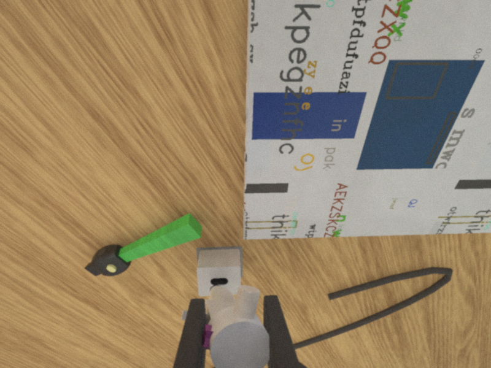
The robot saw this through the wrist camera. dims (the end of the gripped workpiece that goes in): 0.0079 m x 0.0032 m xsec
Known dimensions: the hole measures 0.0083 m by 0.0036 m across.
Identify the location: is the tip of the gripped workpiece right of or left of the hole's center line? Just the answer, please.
Left
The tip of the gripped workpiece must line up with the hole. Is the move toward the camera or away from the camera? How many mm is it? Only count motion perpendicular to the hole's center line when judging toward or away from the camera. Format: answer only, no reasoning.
3 mm toward
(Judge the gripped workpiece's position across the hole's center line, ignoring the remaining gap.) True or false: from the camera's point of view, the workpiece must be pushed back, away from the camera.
False
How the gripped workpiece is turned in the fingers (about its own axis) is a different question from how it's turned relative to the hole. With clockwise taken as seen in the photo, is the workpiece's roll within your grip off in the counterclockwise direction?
No
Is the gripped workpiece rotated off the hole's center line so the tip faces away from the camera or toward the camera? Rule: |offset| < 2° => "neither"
Away
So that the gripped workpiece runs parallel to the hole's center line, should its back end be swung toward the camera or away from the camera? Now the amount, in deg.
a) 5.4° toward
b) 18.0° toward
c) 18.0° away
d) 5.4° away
c
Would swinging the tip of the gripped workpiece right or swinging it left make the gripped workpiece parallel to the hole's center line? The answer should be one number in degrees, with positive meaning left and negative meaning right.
-8.7
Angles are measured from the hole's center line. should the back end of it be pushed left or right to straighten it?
left
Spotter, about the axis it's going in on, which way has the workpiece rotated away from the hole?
Clockwise
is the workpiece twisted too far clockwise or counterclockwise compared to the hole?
clockwise
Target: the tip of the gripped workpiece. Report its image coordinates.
(216, 286)
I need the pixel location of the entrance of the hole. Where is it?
(219, 281)
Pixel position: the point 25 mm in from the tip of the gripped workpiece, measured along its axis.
(224, 306)
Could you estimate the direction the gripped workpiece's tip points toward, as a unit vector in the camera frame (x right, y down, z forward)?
[-0.22, -0.02, 0.98]
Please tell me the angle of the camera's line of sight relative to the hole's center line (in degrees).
35.6
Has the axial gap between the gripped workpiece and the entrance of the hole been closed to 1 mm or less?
Yes
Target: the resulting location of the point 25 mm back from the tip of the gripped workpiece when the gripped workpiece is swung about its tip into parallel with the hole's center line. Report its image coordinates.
(214, 324)
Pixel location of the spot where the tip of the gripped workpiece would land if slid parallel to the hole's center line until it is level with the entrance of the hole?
(216, 286)
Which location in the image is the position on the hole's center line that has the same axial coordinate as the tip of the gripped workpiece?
(219, 282)
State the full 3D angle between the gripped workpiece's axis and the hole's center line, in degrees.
20.0
